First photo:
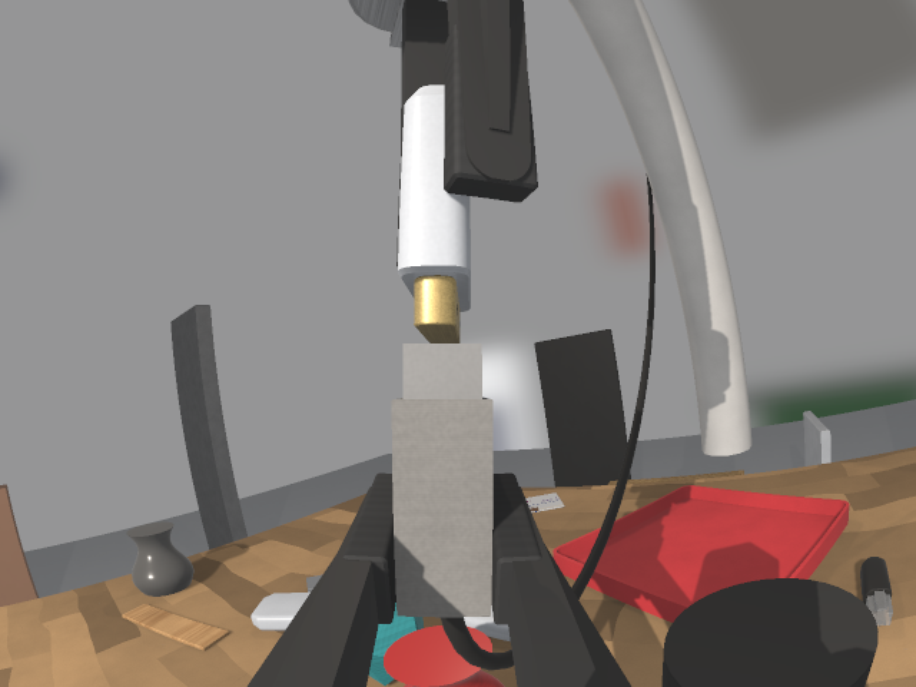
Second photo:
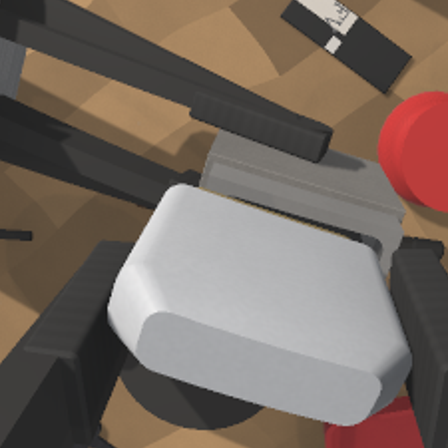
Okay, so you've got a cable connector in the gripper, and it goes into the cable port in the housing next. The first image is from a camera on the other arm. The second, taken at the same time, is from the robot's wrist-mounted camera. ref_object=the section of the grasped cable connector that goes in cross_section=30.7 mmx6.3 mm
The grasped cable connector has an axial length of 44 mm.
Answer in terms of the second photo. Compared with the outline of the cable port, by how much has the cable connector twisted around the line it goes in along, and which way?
Clockwise, 2°.
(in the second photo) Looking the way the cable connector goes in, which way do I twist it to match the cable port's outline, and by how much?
Counterclockwise, 2°
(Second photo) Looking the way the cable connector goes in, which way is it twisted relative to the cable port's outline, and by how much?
Clockwise, 2°
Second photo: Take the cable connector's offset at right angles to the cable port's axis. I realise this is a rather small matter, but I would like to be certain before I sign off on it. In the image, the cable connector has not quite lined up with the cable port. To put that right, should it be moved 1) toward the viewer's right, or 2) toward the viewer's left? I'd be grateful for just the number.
1
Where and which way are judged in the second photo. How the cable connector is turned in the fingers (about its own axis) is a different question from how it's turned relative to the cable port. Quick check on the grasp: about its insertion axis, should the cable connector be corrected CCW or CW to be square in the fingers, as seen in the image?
CCW
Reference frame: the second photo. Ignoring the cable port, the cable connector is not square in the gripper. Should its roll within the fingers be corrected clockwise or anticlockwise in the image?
Anticlockwise
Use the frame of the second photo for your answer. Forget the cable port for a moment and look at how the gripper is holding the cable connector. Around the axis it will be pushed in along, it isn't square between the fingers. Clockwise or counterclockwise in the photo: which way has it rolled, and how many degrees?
clockwise, 19 degrees
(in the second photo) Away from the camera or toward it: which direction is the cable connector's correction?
Away from the camera.
